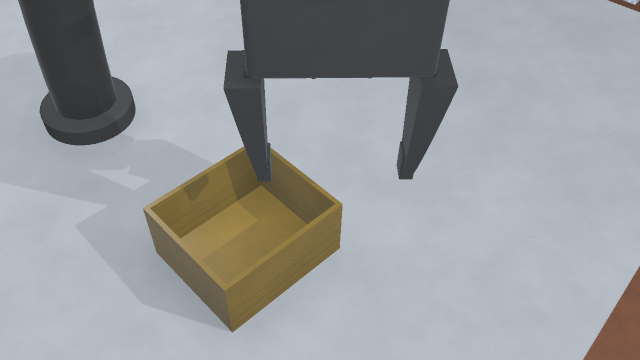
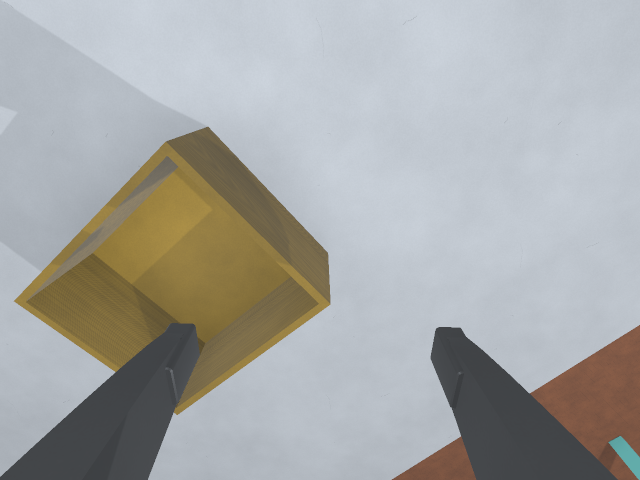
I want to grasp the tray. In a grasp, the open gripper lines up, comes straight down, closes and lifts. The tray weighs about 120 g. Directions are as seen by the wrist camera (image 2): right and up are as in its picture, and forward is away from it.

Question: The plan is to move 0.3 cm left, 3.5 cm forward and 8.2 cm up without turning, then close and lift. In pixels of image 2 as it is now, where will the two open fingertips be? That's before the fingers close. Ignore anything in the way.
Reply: (216, 156) and (403, 159)

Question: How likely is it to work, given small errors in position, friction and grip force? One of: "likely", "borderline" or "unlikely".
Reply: unlikely
